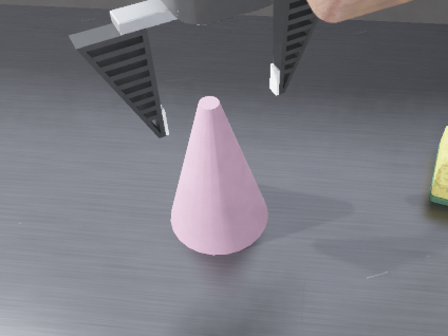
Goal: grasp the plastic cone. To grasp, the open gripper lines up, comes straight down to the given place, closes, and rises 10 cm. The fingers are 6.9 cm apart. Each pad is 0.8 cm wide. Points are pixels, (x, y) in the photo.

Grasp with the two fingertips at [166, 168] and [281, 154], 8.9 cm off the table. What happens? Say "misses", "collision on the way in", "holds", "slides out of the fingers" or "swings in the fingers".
misses
